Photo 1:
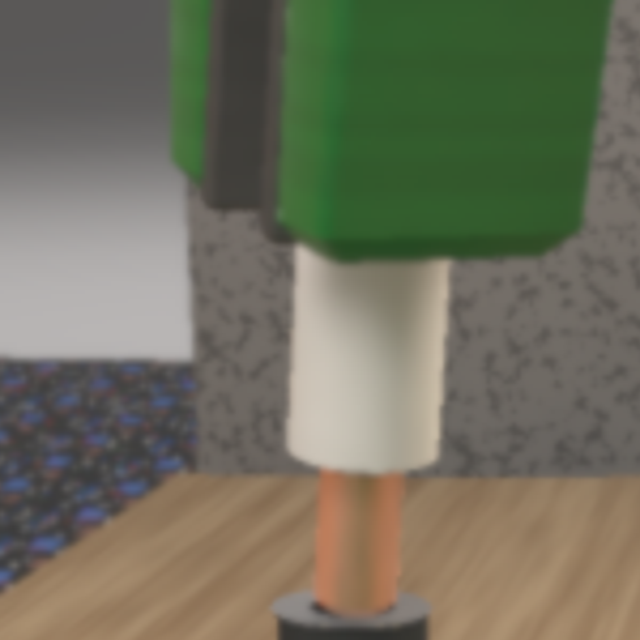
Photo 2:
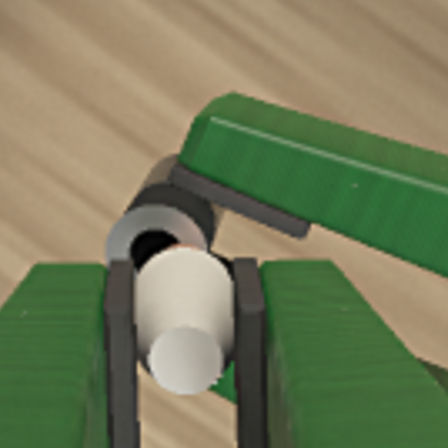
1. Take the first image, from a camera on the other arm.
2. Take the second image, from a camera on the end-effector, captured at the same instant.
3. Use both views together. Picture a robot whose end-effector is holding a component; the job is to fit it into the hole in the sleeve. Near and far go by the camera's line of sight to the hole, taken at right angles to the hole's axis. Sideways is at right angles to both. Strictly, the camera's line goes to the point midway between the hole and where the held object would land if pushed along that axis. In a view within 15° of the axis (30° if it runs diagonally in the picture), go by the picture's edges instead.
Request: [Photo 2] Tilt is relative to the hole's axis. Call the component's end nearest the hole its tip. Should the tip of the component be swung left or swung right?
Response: It should be swung right.
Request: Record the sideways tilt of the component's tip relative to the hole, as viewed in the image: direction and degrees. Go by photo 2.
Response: Left, 6°
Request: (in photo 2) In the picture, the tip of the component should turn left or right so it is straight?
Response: right
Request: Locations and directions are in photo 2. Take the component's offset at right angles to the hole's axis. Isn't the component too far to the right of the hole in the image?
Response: Yes
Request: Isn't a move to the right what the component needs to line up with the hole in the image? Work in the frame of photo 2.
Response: No
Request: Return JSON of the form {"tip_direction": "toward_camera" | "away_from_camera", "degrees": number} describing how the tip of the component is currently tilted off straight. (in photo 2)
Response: {"tip_direction": "away_from_camera", "degrees": 3}
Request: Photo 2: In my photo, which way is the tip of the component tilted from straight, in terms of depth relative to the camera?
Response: Away from the camera
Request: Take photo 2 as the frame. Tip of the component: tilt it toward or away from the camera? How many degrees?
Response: Toward, 3°
